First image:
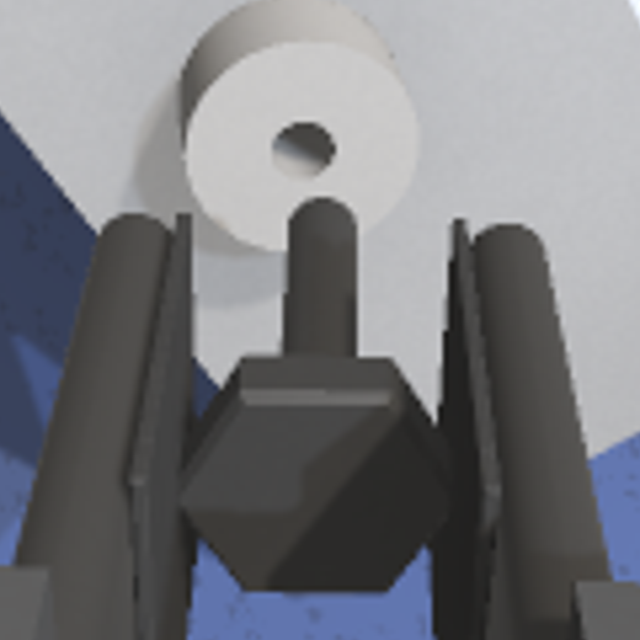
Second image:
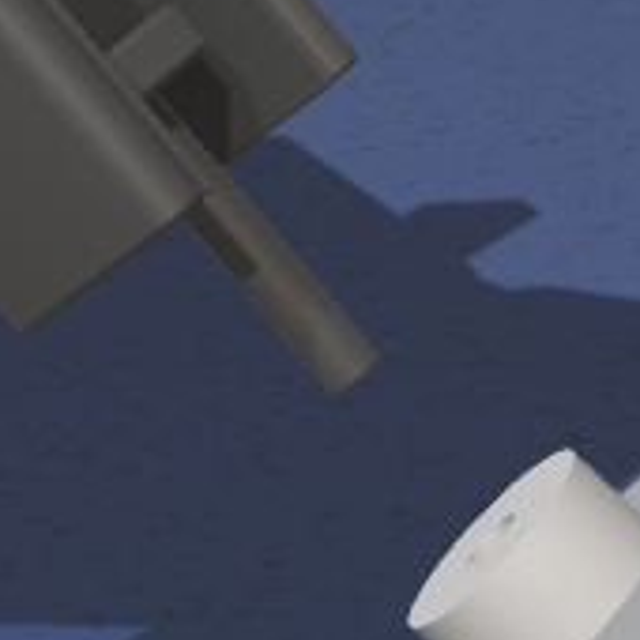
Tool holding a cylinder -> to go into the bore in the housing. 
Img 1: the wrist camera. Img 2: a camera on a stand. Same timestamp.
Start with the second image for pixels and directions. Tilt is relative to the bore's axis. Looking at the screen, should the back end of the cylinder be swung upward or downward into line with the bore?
downward
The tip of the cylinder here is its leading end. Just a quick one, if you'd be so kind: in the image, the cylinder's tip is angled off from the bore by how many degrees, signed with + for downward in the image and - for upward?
+7°
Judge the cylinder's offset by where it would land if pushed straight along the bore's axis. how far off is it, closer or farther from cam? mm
closer, 1.5 mm
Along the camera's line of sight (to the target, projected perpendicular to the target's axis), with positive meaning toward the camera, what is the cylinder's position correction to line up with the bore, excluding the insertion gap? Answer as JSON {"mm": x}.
{"mm": -1.5}
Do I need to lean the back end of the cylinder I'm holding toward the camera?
Yes.
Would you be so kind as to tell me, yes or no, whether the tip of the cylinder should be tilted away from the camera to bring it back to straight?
Yes
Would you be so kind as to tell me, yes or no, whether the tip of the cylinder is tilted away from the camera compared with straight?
No
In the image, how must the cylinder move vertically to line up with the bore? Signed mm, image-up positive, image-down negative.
-2.1 mm
